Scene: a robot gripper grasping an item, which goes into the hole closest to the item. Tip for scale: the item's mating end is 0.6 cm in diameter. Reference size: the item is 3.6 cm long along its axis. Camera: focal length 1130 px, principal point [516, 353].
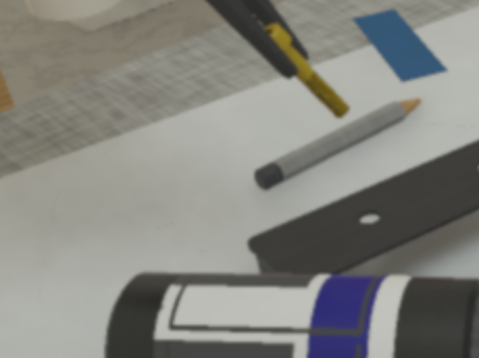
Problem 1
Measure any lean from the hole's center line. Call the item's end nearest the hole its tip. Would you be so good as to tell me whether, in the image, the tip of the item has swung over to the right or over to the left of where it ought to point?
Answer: It has swung 31° over to the right.
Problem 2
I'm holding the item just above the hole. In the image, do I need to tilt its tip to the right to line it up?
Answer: No
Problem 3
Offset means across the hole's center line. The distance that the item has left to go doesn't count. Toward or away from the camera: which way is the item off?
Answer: Away from the camera
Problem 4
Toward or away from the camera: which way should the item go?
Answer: Toward the camera
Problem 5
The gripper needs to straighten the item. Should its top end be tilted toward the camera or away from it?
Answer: away
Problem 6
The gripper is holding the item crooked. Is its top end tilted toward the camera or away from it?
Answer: toward
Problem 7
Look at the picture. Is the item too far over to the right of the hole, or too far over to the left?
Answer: left
